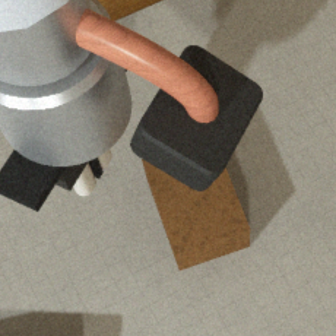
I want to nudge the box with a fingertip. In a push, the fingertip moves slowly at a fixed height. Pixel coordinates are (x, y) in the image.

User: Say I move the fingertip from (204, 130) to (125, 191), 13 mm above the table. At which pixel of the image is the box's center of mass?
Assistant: (196, 203)

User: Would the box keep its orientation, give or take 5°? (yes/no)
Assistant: no
